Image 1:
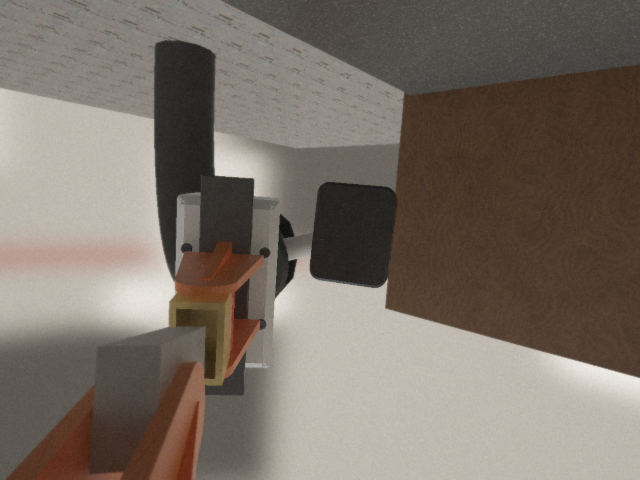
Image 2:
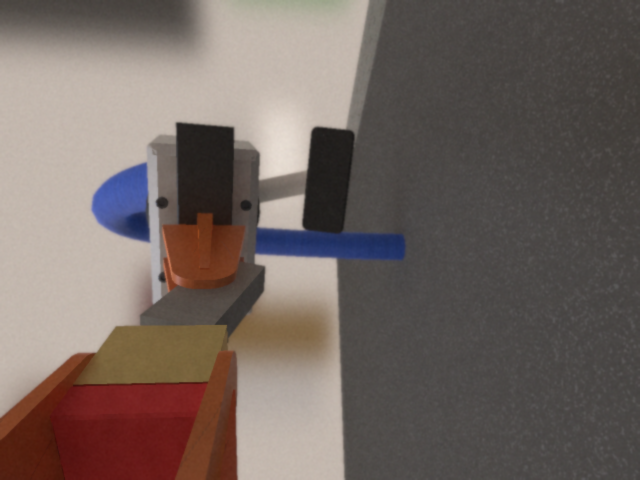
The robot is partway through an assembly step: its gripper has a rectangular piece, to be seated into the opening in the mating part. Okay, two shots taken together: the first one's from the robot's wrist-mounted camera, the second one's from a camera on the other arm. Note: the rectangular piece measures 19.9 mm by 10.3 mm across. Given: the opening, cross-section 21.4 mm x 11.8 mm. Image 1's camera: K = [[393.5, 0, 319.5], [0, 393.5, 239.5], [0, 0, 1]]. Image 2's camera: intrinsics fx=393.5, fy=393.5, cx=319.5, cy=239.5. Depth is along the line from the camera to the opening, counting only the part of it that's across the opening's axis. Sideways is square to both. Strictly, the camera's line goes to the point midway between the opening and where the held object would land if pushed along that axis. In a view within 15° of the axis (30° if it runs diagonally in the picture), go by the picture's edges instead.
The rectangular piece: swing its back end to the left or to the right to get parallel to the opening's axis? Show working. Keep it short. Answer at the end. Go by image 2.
Leading end at (174, 339)
30 mm back along its center line: (223, 290)
If it were straight, that would be at (197, 288)
The difference has a component of 23.9 px to the right
At about 3.05 px/mm, that's 23.9 / 3.05 = 7.8 mm
Its back end leans asin(7.8 / 30) = 15° that way, so its leading end points to the left
So: left

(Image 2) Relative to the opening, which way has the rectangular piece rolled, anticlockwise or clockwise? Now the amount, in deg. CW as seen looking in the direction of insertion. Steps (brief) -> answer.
Across its leading end, its midline runs from (140, 331) to (209, 346)
Matched to the opening, that would run from (140, 333) to (209, 344)
So it's rolled about 3° anticlockwise
So: 3° anticlockwise

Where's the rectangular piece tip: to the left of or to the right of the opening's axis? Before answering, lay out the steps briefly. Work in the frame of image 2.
Leading end at (174, 339), opening at (174, 353)
Gap along the axis ≈ 8.1 mm
Pushed straight in, it lands at (166, 358)
Its miss has a component of 6.2 px to the left
Scale that way ≈ 4.21 px/mm
Offset = 6.2 / 4.21 = 1.5 mm
So: left

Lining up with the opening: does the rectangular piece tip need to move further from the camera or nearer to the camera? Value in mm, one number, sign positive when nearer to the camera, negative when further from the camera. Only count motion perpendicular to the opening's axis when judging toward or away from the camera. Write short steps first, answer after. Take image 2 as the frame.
Image 2: leading end at (174, 339), opening at (174, 353)
Image 1: leading end at (185, 363), opening at (196, 344)
Let g be the gap along the axis, d the offset away from image 2's camera, and s the offset to the right in image 2
s ≈ -1.5 mm
In image 2 it looks 3.4 mm out along the axis: 0.61 g - 0.79 d - 0.01 s = 3.4
In image 1 it looks 5.6 mm out along the axis: 0.42 g + 0.67 d - 0.61 s = 5.6
Solving: g = 8.1 mm, d = 1.9 mm
So: 1.9
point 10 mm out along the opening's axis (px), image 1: (188, 359)
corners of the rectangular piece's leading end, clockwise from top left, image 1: (167, 326), (205, 326), (203, 400), (164, 402)
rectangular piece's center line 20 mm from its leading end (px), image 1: (165, 378)
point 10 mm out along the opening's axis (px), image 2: (184, 331)
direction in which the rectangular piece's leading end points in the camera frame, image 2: [-0.20, 0.31, -0.93]
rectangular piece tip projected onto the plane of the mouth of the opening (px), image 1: (191, 351)

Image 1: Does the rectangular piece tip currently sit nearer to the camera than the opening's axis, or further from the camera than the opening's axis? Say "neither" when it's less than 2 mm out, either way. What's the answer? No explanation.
further

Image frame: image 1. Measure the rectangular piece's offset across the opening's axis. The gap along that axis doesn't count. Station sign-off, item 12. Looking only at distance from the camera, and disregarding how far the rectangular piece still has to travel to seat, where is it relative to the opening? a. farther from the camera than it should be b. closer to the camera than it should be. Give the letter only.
a
